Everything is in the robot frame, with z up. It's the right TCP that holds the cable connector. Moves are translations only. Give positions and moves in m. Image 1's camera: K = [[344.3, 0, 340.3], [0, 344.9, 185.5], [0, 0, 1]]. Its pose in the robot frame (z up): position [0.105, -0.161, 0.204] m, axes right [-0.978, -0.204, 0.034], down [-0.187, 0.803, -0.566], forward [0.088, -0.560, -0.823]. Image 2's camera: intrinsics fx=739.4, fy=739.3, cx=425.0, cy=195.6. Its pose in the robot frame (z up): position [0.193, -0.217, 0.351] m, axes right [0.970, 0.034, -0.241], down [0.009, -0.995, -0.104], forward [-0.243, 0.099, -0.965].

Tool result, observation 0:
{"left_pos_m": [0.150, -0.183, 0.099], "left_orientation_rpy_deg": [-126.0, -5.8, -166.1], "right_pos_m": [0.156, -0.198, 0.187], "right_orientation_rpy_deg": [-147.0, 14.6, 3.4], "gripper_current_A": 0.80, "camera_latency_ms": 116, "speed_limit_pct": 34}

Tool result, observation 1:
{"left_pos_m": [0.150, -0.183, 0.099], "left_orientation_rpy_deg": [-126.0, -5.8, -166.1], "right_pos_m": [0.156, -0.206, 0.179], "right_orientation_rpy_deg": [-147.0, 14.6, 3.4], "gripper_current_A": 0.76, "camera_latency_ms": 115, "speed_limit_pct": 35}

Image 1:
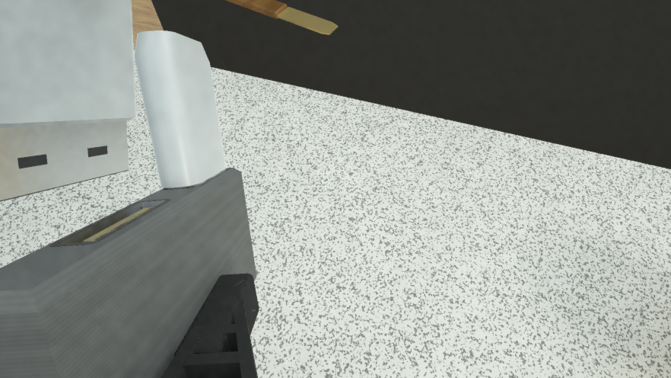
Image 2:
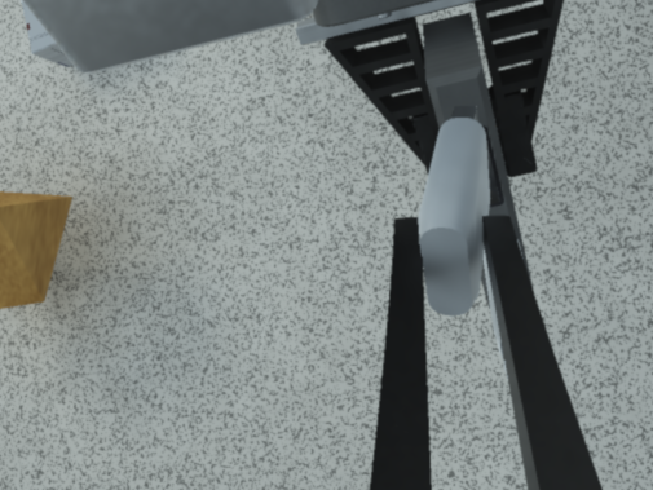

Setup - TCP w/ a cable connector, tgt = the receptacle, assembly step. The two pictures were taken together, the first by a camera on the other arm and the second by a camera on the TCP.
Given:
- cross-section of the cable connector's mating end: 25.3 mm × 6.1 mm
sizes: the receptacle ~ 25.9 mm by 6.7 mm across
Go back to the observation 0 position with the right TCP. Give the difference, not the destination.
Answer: [0.000, 0.008, 0.008]
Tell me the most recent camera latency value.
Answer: 115 ms
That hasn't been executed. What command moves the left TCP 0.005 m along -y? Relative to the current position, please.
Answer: [0.000, -0.005, 0.000]
